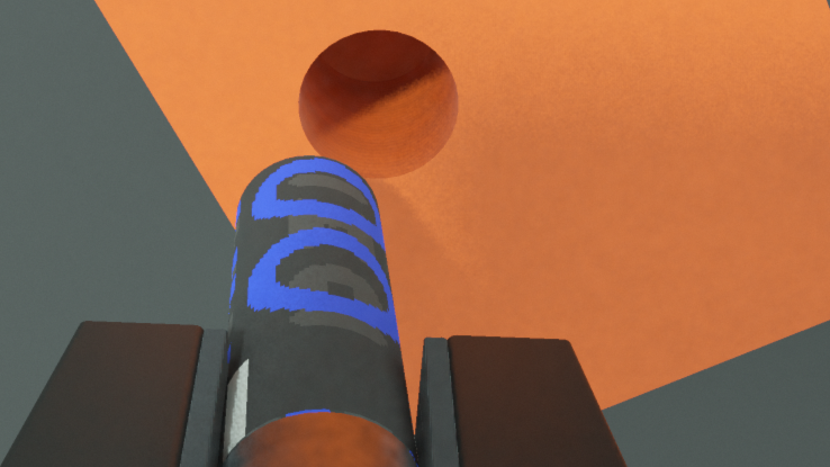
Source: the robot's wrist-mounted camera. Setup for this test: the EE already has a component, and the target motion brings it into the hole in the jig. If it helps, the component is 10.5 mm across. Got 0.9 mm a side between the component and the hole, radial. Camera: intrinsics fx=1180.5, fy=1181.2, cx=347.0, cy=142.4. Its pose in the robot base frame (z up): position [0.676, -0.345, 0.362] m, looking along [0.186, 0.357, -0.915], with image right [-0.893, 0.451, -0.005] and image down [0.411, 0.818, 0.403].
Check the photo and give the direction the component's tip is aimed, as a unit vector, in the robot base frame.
[0.04, -0.04, -1.00]

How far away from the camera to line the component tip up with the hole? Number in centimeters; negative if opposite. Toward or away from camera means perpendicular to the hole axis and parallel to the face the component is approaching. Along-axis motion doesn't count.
-0.59

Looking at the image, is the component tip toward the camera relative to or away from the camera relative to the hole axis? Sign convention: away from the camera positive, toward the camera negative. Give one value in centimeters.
0.59

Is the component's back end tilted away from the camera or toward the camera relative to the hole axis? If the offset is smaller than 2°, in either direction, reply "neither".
neither

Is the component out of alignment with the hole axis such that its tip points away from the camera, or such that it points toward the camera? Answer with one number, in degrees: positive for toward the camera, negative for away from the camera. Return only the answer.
1

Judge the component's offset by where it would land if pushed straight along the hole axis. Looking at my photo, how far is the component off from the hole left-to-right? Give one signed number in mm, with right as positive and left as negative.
-5.1 mm

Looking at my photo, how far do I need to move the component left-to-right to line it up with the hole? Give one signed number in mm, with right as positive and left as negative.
+5.1 mm

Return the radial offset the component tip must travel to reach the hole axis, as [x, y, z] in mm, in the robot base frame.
[-7.3, -2.8, 0.0]

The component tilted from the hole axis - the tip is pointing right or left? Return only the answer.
left

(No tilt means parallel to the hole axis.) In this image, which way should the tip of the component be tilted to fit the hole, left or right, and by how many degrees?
Right, 3 degrees

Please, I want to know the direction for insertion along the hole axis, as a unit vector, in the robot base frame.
[0.00, 0.00, -1.00]
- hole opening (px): [378, 106]
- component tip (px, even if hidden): [308, 217]
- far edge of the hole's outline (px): [376, 178]
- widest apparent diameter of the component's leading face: 137 px
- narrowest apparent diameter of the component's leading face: 120 px
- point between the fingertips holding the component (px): [323, 401]
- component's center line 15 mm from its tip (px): [312, 333]
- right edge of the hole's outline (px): [458, 107]
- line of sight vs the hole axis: 22°
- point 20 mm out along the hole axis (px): [384, 227]
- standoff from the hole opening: 0.75 cm
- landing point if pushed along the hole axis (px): [311, 173]
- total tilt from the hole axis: 3°
